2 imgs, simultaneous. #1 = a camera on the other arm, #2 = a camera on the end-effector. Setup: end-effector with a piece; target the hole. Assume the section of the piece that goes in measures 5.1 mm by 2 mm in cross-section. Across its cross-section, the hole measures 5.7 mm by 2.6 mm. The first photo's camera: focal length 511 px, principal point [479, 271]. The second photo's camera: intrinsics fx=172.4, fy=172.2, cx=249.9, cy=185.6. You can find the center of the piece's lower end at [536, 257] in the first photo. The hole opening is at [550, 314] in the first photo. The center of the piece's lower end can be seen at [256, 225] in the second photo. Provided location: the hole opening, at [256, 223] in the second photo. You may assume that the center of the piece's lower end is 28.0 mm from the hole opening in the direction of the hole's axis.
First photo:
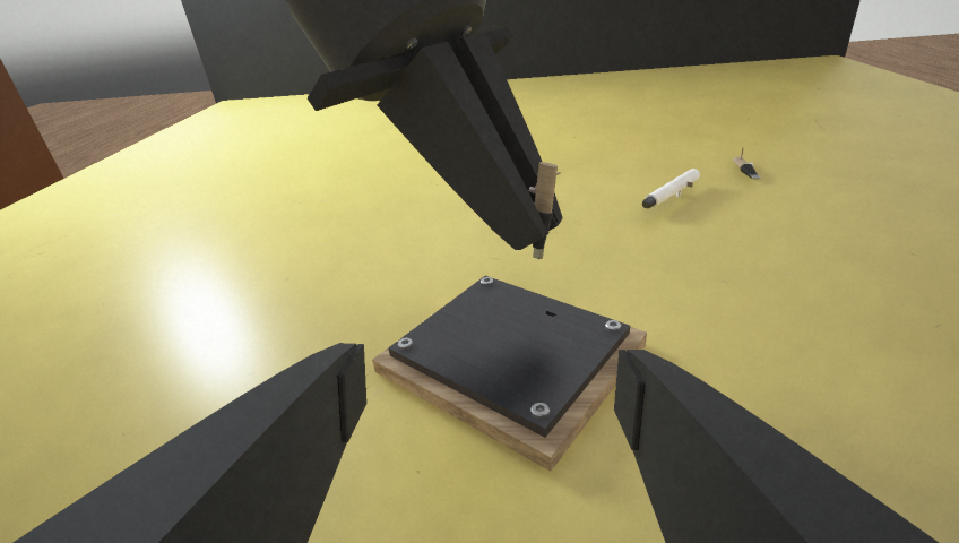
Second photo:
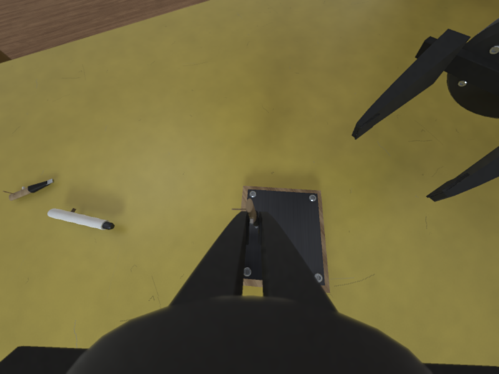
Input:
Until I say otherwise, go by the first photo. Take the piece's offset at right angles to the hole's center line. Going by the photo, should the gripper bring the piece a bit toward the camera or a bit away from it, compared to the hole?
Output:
A bit toward the camera, 3.9 mm.
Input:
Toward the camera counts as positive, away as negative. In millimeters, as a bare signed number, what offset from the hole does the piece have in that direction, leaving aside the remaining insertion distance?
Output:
-3.9
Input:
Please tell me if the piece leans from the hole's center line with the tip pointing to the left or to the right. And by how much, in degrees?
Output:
8 degrees left
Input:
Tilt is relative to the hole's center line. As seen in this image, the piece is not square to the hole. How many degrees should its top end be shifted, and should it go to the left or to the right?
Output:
8 degrees, to the left
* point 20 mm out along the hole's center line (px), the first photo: [550, 277]
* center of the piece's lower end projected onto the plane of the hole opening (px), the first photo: [538, 309]
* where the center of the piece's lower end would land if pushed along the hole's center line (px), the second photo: [256, 230]
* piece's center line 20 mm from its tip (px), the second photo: [253, 217]
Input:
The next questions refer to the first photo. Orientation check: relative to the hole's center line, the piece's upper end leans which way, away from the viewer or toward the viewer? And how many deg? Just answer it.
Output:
4 degrees away
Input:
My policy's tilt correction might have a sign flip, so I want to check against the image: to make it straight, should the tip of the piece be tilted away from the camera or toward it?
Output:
The tip should be tilted away from the camera.
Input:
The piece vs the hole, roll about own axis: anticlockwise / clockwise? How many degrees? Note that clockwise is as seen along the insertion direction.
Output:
Can't tell exactly from this view: probably between 12 degrees clockwise and 28 degrees anticlockwise. A closer look or another angle would help.
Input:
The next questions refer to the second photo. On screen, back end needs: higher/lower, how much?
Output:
Lower, 5°
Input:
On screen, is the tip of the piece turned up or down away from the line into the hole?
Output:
down
